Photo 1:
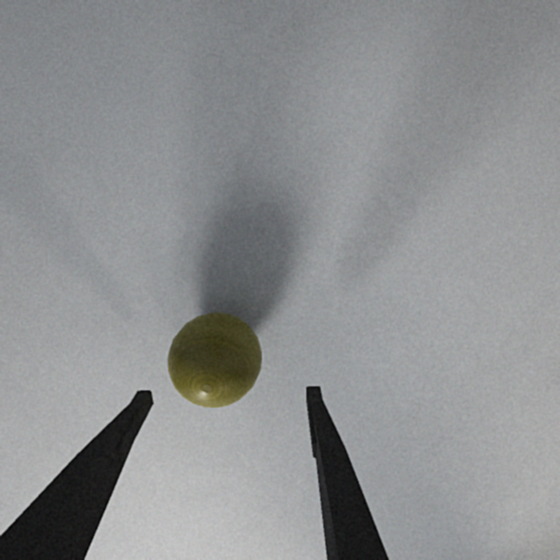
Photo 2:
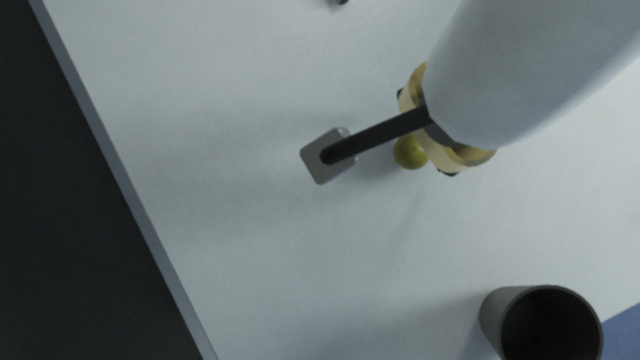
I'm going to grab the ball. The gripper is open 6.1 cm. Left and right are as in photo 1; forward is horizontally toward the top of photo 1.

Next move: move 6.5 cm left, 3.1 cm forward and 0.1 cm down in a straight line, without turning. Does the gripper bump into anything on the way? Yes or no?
Yes
